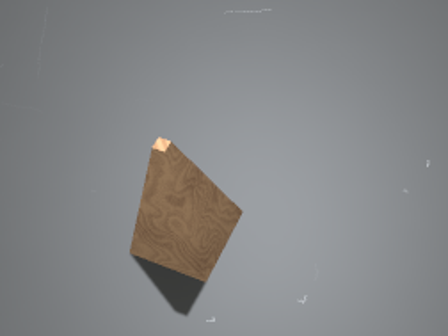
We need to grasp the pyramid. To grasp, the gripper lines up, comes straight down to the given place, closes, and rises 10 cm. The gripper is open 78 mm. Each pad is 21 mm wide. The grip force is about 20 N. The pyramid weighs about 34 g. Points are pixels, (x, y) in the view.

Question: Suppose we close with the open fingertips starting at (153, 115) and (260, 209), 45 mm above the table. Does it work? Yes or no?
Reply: No
